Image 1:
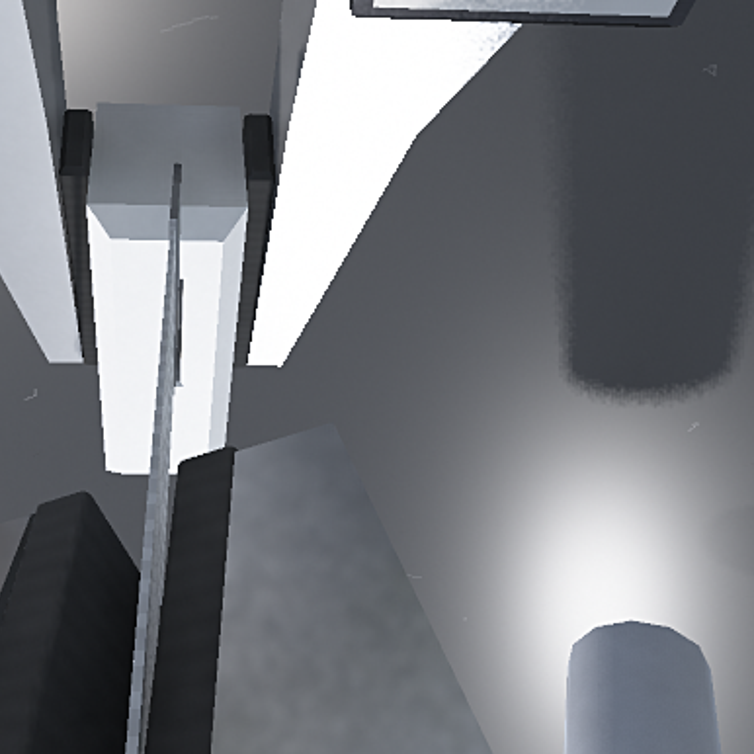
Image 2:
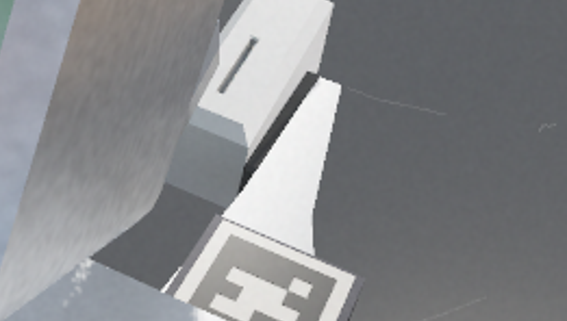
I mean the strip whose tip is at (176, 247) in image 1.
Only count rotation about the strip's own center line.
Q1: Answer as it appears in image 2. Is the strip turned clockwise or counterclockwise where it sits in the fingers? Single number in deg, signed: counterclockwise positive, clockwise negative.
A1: -25
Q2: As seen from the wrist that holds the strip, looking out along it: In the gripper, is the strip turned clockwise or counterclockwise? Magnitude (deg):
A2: clockwise, 25 degrees
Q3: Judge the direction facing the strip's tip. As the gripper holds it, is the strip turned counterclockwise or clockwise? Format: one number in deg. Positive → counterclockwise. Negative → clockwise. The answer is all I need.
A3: 25
